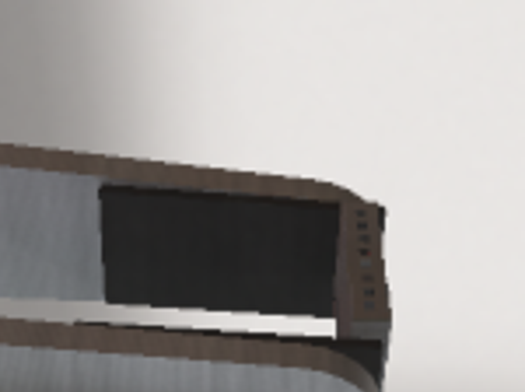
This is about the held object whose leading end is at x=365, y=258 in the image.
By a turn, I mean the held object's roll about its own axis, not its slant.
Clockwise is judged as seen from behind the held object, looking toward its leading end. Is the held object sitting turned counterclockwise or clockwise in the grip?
clockwise
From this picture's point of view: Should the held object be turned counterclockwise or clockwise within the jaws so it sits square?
clockwise
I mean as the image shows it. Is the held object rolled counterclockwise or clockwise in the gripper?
counterclockwise
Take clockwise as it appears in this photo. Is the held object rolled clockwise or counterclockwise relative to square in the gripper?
counterclockwise
